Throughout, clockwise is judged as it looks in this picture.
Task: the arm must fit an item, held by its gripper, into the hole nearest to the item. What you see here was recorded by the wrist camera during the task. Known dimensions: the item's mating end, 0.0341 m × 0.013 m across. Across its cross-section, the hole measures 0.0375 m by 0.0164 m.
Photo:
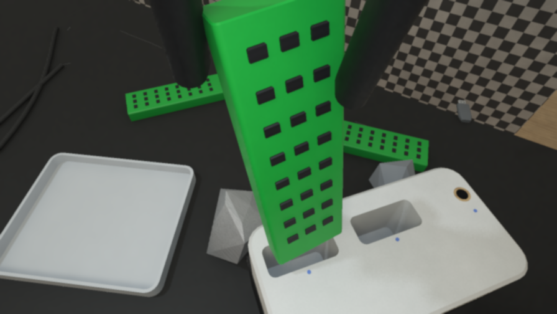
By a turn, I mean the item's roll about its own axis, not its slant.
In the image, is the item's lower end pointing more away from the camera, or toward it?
away
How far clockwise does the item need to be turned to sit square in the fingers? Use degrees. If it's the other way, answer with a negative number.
29
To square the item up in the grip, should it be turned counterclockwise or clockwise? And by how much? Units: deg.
clockwise, 29 degrees
